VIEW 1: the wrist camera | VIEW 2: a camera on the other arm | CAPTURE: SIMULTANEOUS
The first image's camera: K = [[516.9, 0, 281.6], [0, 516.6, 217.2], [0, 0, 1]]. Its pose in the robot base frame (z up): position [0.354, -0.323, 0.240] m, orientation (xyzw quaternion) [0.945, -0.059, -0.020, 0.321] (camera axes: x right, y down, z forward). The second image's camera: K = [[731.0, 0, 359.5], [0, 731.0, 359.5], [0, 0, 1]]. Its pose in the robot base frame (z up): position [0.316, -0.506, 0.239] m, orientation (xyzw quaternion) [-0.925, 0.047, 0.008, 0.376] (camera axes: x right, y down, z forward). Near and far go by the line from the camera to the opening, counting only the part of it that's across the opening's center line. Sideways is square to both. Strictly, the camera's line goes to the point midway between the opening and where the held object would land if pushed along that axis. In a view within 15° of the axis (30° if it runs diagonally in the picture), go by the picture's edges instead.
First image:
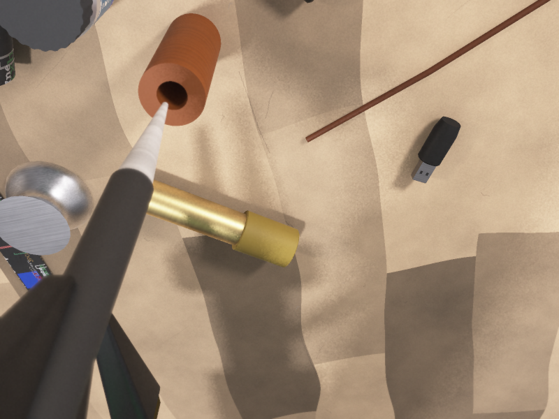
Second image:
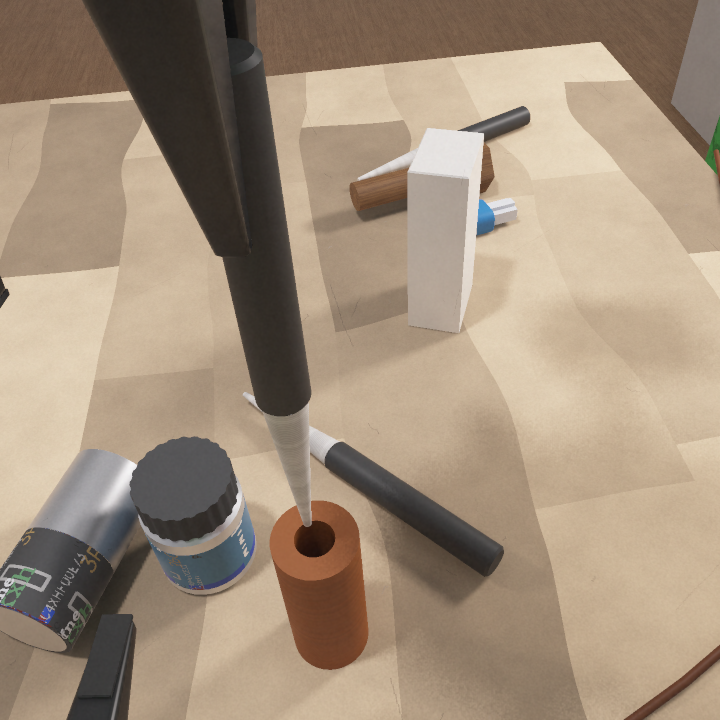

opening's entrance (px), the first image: [172, 95]
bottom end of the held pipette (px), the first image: [165, 104]
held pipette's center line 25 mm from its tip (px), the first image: [151, 138]
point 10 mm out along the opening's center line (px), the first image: [167, 107]
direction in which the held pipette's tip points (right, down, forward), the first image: [0.00, -0.61, 0.79]
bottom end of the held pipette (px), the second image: [307, 523]
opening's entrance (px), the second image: [314, 538]
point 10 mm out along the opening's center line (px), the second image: [311, 519]
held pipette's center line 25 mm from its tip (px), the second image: [297, 468]
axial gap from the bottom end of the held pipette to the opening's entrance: 0.0078 m
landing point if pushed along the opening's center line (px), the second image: [310, 538]
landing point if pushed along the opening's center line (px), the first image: [168, 95]
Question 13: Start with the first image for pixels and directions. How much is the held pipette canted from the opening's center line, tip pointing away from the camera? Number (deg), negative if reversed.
0
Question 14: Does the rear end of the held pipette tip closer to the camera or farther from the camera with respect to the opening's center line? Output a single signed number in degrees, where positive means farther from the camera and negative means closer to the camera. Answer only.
0
